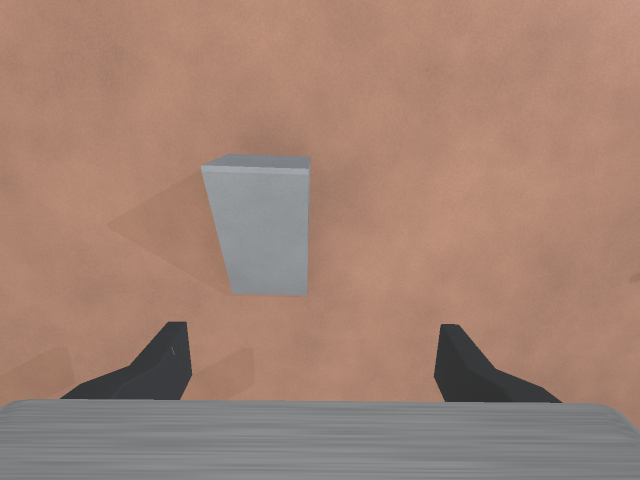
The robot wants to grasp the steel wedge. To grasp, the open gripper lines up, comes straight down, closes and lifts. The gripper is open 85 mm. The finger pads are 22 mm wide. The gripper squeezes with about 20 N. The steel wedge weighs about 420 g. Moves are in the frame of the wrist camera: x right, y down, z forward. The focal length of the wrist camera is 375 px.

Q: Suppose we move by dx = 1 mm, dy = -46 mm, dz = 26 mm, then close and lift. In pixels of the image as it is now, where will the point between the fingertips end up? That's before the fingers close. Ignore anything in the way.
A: (318, 220)

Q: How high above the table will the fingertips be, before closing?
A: 19 mm

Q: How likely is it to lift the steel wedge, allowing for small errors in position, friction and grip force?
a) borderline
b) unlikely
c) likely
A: c

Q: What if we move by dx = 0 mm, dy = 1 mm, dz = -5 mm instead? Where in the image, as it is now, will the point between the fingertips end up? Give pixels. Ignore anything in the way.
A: (313, 356)

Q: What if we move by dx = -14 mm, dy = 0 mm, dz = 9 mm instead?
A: (276, 342)

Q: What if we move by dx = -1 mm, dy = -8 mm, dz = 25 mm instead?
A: (312, 313)

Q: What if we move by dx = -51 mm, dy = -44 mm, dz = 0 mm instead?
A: (165, 221)
